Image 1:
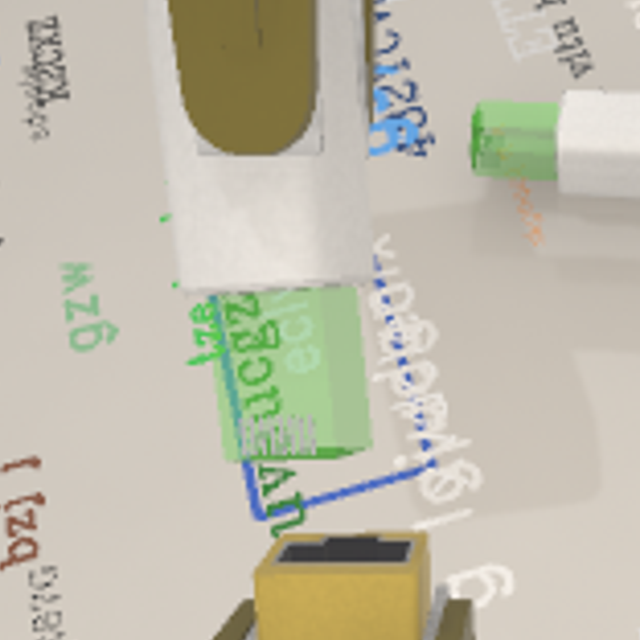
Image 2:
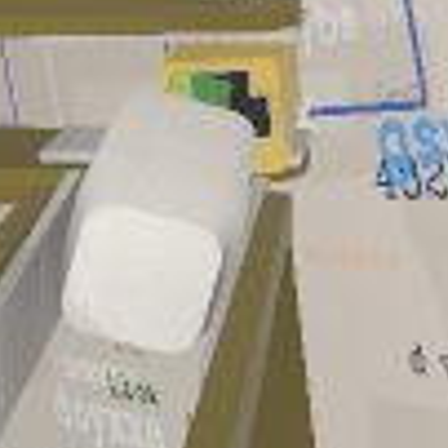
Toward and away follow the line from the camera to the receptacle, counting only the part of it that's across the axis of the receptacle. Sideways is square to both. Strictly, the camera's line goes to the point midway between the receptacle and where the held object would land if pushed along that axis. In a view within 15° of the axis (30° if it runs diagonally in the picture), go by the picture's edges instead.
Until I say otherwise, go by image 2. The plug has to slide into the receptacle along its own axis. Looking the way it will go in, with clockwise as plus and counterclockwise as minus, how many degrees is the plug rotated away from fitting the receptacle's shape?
+21°

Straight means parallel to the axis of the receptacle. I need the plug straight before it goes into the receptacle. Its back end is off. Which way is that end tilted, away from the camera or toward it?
Toward the camera.

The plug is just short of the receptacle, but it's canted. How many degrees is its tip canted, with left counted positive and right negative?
+2°

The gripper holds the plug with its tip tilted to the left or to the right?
The tip is tilted to the left.

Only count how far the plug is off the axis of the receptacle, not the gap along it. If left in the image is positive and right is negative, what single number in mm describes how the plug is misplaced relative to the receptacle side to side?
+3 mm

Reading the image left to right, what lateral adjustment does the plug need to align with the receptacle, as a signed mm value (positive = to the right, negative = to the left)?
+3 mm

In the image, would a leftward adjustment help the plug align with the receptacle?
No

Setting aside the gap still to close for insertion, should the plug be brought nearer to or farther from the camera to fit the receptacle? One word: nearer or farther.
farther

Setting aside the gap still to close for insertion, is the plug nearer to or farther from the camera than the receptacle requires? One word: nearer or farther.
nearer
